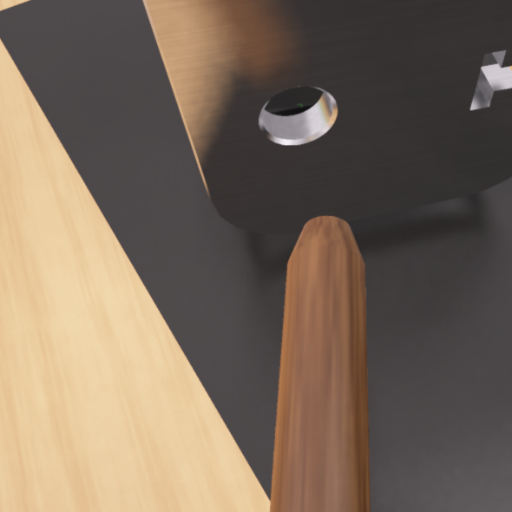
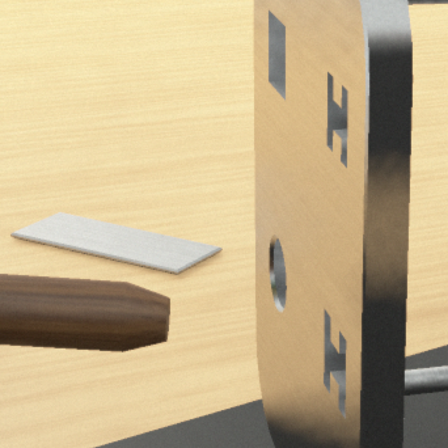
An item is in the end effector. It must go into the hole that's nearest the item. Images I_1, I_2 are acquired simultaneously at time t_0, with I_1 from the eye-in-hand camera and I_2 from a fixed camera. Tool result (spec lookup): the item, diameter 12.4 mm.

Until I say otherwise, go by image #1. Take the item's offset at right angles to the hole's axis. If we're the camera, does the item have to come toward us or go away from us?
toward us
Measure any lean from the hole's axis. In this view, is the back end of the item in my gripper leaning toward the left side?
Yes
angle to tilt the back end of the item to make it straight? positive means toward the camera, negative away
-6°
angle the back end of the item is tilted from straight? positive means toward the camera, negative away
+6°
